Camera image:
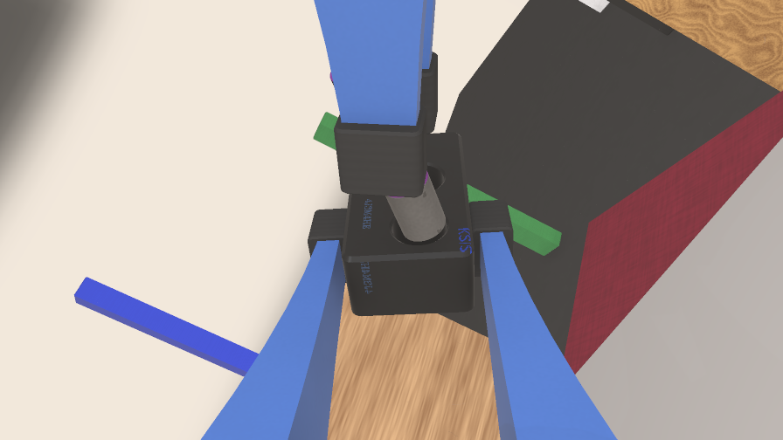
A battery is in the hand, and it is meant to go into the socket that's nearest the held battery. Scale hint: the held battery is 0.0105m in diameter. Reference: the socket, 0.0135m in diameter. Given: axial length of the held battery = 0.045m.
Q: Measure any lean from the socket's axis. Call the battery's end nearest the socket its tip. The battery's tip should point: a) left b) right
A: a

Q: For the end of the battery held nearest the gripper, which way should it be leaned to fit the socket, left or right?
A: right

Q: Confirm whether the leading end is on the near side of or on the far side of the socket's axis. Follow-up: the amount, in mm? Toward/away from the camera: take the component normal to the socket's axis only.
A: 7 mm to the near side

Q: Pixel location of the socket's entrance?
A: [419, 225]

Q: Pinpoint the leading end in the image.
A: [424, 225]

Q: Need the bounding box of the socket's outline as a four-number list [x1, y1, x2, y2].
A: [391, 208, 446, 243]

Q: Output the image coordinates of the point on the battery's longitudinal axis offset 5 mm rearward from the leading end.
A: [417, 210]

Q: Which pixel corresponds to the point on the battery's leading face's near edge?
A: [426, 241]

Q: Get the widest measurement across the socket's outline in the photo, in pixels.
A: 55

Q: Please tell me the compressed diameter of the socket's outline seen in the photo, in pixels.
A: 35

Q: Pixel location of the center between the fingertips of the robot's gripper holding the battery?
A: [393, 148]

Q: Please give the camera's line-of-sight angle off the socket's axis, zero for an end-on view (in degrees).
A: 50

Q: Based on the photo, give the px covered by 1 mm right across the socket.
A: 4.1

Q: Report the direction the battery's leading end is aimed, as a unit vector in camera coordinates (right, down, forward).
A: [0.33, 0.69, 0.64]

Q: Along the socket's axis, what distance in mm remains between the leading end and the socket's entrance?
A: 5 mm

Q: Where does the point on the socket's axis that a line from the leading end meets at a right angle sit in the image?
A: [417, 208]

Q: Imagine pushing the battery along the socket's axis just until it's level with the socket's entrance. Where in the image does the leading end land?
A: [425, 242]

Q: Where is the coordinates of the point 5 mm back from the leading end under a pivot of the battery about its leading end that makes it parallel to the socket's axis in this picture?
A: [423, 208]
